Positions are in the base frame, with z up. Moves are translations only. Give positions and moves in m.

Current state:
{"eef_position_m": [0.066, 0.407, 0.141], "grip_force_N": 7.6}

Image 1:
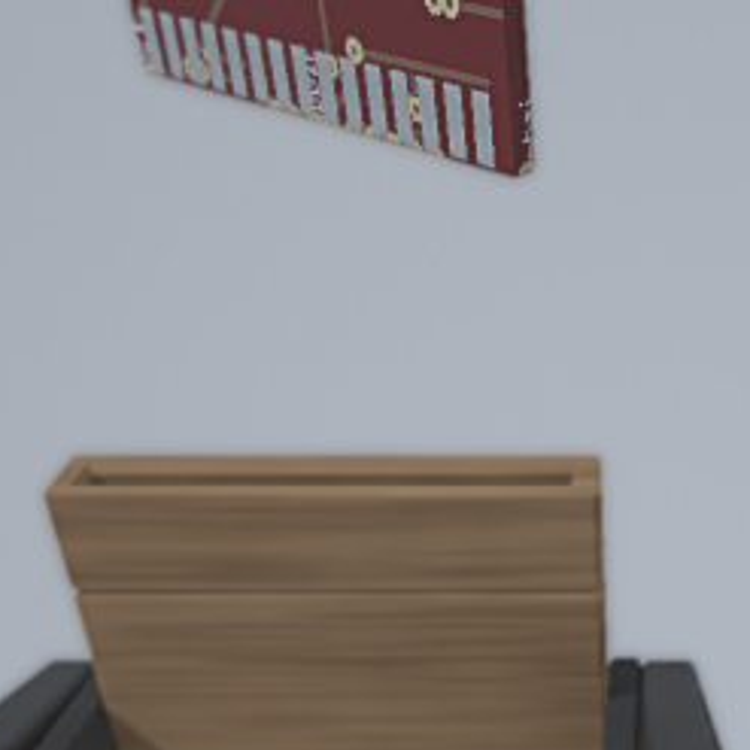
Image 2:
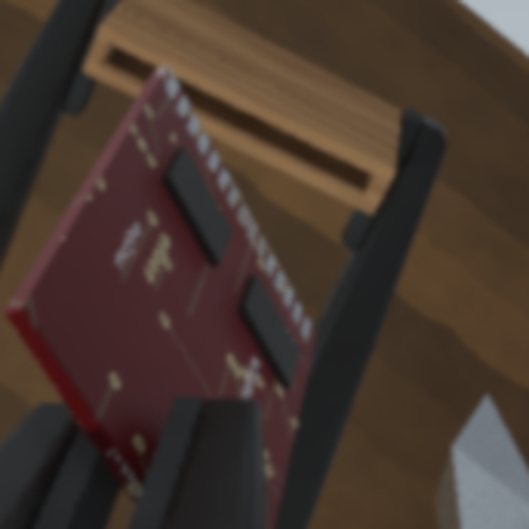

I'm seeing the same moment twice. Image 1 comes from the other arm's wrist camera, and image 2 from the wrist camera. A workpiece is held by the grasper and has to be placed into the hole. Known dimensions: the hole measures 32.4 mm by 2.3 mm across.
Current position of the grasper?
[0.066, 0.407, 0.141]

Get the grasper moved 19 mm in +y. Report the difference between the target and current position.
[0.000, 0.019, 0.000]
